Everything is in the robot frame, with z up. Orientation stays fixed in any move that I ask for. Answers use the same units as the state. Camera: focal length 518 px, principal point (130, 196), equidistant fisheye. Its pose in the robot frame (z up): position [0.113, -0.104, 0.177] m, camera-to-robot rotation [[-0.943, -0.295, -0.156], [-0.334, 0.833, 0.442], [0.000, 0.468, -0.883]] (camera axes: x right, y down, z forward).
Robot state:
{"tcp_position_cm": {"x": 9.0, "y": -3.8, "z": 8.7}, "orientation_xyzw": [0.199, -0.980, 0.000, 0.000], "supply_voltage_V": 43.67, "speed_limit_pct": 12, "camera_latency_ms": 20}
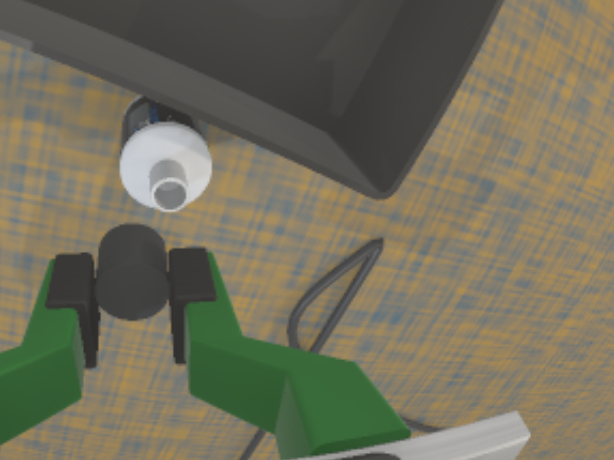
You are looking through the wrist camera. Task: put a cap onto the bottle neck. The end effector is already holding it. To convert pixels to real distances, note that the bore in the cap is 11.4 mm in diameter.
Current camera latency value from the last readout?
20 ms

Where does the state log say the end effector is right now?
{"x": 9.0, "y": -3.8, "z": 8.7}
